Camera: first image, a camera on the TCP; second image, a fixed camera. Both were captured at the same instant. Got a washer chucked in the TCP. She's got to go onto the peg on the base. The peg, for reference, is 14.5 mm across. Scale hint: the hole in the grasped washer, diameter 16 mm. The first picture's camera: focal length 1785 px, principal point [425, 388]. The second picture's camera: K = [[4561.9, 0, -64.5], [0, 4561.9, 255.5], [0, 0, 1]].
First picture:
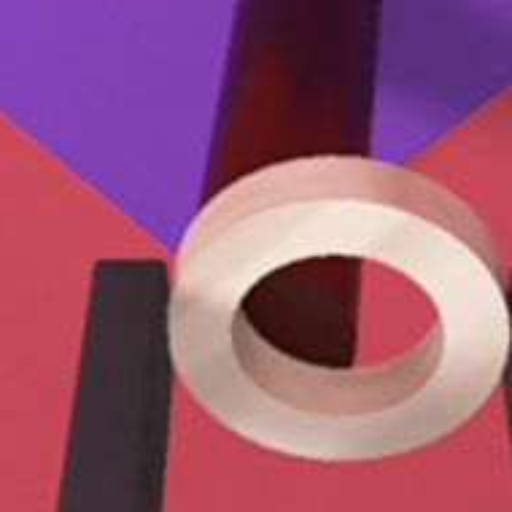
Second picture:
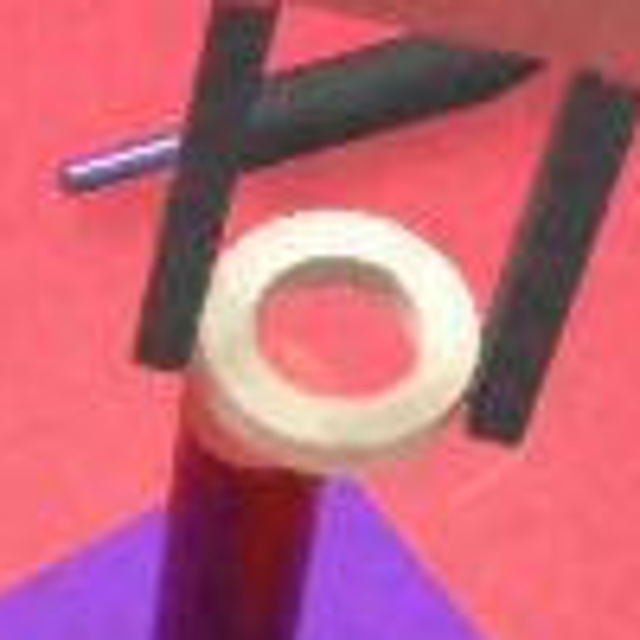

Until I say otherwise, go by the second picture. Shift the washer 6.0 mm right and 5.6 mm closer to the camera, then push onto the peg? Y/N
No. That move goes the wrong way. Move the washer 6.0 mm left and 5.6 mm closer to the camera. Then slide it straight on.

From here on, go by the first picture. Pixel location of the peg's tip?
[265, 340]

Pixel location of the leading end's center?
[341, 291]

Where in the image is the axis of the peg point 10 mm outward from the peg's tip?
[254, 428]

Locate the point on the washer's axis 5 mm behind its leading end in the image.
[338, 334]

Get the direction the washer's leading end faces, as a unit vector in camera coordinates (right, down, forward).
[0.00, -0.67, 0.74]

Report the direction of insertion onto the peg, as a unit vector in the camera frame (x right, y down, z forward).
[0.02, -0.67, 0.74]

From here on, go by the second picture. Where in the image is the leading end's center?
[332, 359]

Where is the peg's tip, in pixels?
[259, 401]

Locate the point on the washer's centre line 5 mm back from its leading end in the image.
[338, 329]

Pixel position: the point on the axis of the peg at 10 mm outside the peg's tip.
[268, 341]

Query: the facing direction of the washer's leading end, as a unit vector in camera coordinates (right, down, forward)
[-0.04, 0.56, 0.83]

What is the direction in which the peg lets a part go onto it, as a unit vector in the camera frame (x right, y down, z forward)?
[-0.02, 0.56, 0.83]

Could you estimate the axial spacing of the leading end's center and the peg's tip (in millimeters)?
0.4

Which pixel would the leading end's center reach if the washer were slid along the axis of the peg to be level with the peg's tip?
[332, 361]

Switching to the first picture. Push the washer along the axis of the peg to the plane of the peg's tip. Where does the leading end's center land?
[341, 288]

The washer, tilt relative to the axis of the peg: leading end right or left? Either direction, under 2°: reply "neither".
neither

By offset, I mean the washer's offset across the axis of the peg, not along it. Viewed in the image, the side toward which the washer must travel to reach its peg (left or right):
Left

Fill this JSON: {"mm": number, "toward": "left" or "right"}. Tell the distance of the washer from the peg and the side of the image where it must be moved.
{"mm": 5.4, "toward": "left"}

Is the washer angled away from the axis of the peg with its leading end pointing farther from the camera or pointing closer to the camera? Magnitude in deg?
0°
